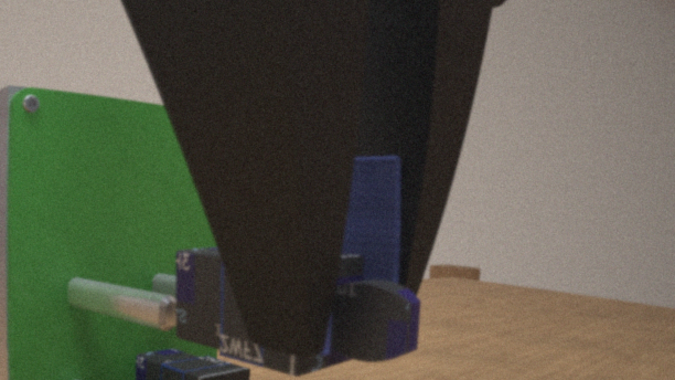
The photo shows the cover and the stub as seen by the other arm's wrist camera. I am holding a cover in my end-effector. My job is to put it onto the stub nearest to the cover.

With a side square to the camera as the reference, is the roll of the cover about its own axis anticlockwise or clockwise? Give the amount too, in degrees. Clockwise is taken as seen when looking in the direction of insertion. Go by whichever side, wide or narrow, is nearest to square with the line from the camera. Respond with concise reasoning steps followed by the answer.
Across its leading end, its midline runs from (203, 334) to (203, 247)
Square to the camera, that would run from (196, 334) to (210, 248)
So it's rolled about 12° anticlockwise
Answer: 12 degrees anticlockwise
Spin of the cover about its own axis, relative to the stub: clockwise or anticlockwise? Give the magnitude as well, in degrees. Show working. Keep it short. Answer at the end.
Across its leading end, its midline runs from (203, 334) to (203, 247)
Matched to the stub, that would run from (202, 334) to (205, 247)
So it's rolled about 2° anticlockwise
Answer: 2 degrees anticlockwise
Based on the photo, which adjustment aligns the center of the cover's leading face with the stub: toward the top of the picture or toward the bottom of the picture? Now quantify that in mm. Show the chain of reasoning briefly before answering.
Leading end at (203, 291), stub at (171, 314)
Gap along the axis ≈ 10.9 mm
Pushed straight on, it lands at (174, 286)
Its miss has a component of 27.8 px toward the top of the picture
Scale that way ≈ 4.02 px/mm
Offset = 27.8 / 4.02 = 6.9 mm
Answer: 6.9 mm down
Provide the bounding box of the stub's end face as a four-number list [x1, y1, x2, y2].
[165, 301, 176, 326]
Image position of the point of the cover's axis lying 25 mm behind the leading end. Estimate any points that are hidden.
(285, 305)
